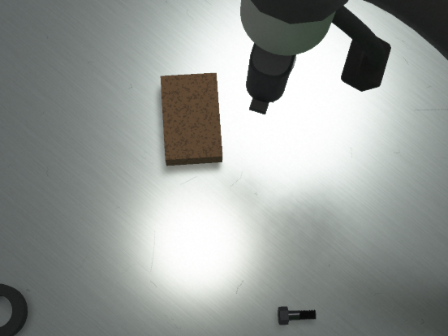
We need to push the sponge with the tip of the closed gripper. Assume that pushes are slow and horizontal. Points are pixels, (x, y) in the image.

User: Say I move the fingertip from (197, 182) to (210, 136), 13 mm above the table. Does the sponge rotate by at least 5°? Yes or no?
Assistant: Yes

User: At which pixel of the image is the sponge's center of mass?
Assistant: (191, 119)
